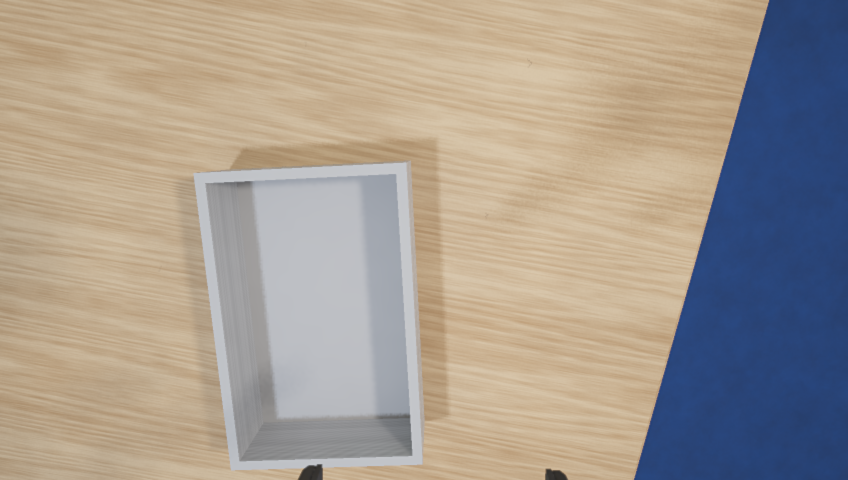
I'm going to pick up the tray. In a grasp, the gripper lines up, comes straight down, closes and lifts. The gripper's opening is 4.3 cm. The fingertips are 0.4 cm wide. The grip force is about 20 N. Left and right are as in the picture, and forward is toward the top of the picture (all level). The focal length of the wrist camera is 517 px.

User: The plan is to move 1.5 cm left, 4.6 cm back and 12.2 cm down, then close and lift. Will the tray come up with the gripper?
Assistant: Yes.

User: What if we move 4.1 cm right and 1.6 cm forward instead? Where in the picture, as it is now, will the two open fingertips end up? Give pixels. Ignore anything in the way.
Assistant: [539, 398] and [772, 402]

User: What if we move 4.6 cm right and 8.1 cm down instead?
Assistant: [506, 330] and [631, 332]

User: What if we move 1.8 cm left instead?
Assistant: [231, 472] and [450, 476]
